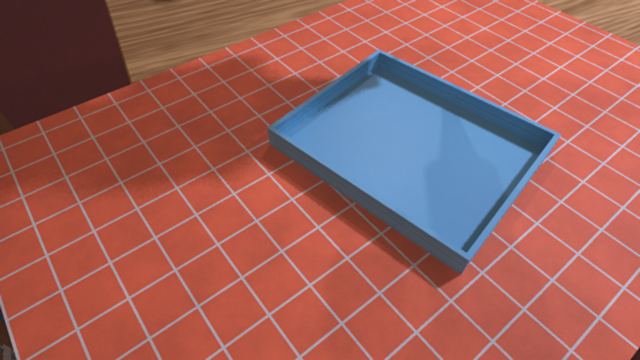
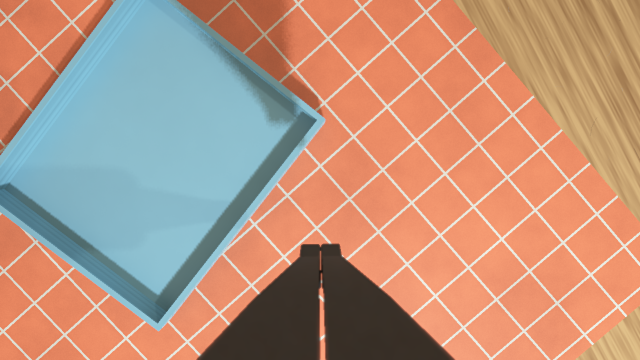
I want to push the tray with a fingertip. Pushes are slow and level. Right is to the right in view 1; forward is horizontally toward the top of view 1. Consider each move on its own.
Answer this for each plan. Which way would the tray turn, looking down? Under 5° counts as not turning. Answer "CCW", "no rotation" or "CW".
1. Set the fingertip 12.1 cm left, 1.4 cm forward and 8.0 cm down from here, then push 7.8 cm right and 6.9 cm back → CW
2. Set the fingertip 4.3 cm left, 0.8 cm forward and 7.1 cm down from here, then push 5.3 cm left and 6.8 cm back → CCW
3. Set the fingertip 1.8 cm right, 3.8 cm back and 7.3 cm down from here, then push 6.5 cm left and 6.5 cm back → no rotation
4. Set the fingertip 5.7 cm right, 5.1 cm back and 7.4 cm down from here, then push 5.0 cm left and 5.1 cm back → CW
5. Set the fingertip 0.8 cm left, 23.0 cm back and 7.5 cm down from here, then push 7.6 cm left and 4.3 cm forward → CW
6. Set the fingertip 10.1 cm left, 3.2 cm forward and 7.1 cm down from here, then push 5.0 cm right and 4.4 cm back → CW
